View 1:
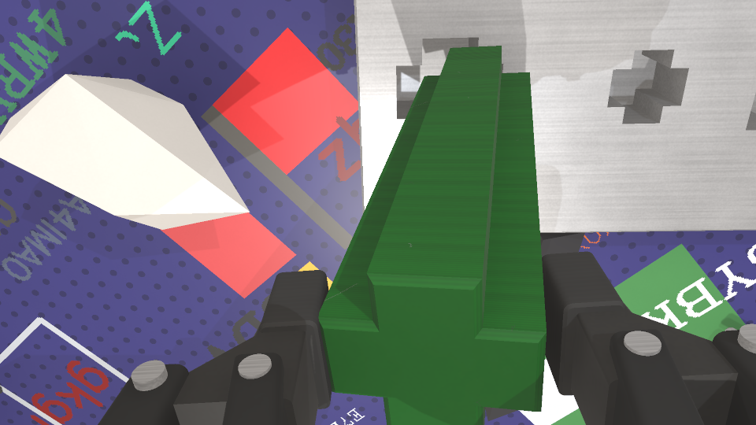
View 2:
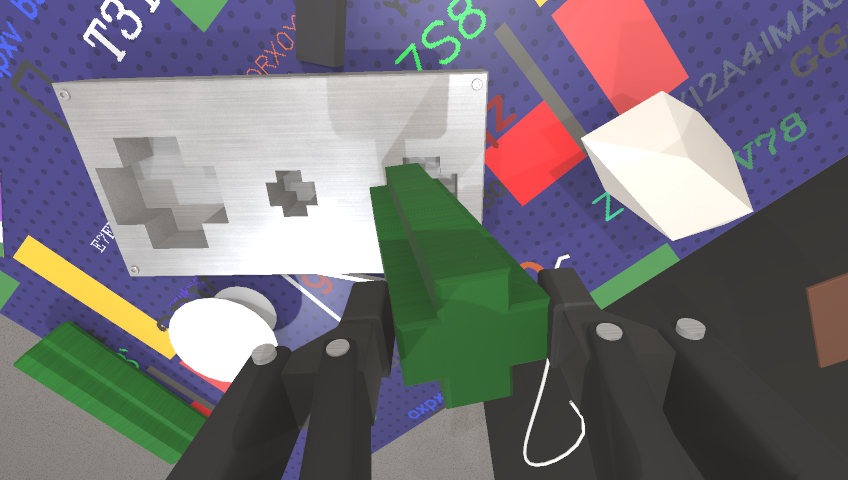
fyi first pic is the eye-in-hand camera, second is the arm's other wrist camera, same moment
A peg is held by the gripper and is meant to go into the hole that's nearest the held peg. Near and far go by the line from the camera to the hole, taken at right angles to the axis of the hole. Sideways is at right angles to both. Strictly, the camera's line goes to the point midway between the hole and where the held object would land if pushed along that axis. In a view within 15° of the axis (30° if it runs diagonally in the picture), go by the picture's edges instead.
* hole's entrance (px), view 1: [448, 92]
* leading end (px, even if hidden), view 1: [476, 96]
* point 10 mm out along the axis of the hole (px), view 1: [451, 99]
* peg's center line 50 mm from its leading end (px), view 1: [465, 157]
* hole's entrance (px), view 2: [422, 191]
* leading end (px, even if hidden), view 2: [405, 197]
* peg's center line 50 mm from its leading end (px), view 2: [420, 229]
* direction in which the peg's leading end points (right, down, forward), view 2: [-0.17, -0.36, 0.92]
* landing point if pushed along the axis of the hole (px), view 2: [406, 192]
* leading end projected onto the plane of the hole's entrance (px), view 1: [473, 90]

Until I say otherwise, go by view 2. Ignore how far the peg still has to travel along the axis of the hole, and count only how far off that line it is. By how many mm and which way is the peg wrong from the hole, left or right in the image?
9 mm left

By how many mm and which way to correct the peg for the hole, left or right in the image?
9 mm right

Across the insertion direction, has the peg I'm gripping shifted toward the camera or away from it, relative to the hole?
It has shifted away from the camera.

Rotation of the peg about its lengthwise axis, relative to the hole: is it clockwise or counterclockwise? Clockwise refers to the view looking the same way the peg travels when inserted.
counterclockwise

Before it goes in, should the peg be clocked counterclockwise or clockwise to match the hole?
clockwise

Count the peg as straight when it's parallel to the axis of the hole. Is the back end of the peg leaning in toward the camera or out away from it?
toward

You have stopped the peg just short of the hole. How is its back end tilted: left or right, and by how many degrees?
Right, 10°

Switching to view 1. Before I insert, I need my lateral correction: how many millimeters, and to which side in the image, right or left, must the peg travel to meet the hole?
8 mm, left

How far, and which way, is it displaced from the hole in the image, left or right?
8 mm right
